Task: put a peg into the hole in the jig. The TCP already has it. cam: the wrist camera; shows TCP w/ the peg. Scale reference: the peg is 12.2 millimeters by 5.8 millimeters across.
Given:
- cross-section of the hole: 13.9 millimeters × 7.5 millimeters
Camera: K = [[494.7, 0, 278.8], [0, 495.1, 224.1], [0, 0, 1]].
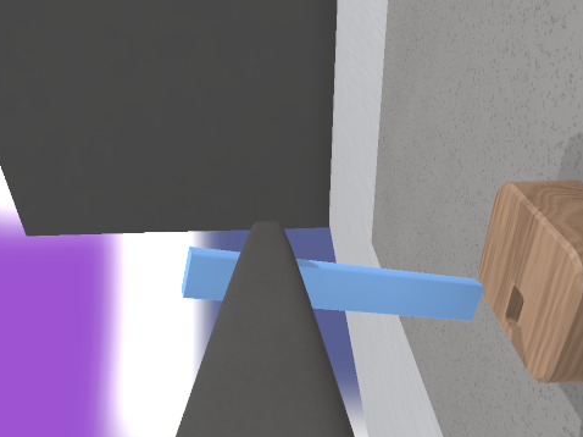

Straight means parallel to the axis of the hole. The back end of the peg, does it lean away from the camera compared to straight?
No

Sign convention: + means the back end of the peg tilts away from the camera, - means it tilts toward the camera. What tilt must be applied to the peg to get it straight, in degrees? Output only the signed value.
+20.0

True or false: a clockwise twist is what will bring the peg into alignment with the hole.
True

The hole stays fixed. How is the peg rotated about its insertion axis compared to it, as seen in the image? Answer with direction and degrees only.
counterclockwise 11.6 degrees

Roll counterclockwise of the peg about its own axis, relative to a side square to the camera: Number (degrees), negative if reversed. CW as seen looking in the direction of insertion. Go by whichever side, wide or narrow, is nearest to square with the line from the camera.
-24.8

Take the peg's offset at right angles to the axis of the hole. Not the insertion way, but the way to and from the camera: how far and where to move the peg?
1.8 mm farther from the camera

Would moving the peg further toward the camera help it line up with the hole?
No

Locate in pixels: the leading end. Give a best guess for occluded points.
(471, 299)

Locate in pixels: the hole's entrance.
(514, 308)

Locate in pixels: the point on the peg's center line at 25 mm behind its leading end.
(401, 292)

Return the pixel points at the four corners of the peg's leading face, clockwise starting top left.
(472, 277), (484, 286), (470, 322), (459, 312)

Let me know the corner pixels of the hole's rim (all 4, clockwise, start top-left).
(514, 283), (524, 299), (514, 334), (504, 317)

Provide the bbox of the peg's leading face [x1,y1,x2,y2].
[459, 277, 484, 322]

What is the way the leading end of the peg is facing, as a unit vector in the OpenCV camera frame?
[0.94, 0.13, 0.32]

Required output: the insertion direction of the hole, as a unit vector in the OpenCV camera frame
[1.00, -0.03, 0.00]

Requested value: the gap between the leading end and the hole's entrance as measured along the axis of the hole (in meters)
0.0134

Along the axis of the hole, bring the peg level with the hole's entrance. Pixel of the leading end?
(515, 298)
